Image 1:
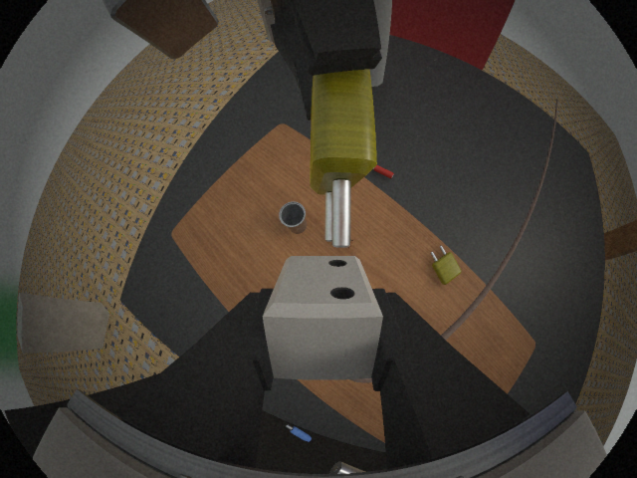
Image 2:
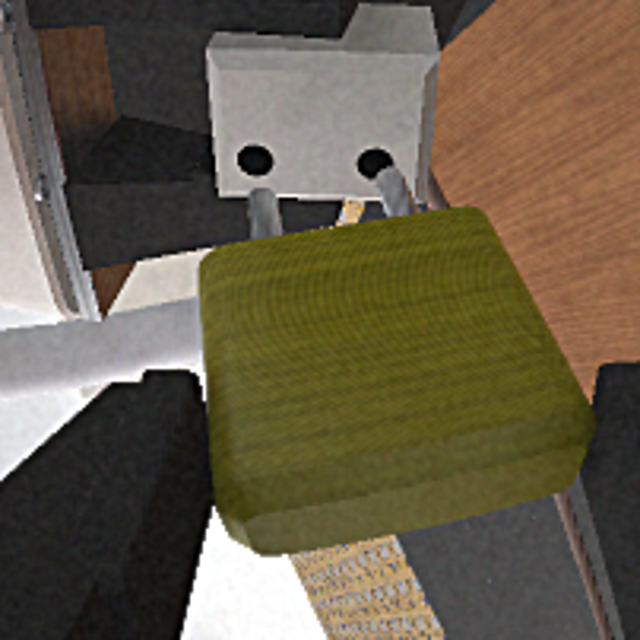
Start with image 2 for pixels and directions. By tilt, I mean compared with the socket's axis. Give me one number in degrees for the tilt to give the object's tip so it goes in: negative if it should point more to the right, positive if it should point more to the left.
-13°

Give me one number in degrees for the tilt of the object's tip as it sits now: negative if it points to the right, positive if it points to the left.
+13°

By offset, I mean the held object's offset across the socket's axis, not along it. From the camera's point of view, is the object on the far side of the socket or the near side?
The near side

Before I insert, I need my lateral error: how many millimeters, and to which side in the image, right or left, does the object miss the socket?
1.9 mm, right

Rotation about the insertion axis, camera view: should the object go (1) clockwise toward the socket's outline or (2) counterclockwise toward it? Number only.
1

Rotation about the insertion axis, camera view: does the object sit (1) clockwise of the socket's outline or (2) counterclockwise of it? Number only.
2

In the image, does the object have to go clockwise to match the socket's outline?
Yes.
